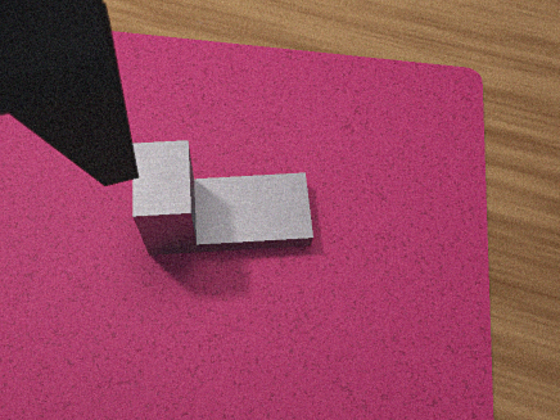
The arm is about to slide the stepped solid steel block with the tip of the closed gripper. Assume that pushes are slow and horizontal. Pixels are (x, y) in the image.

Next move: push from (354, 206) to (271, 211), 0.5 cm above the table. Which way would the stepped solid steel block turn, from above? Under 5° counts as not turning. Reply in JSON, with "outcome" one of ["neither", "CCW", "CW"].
{"outcome": "neither"}
